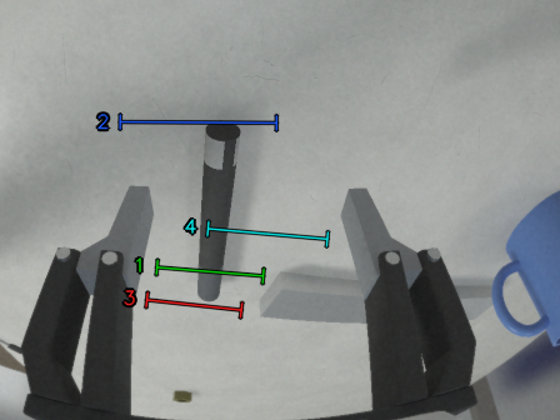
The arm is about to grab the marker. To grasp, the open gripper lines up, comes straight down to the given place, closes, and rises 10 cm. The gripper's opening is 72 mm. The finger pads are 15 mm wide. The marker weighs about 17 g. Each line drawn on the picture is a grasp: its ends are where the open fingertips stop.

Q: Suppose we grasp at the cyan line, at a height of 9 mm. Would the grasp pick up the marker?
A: No
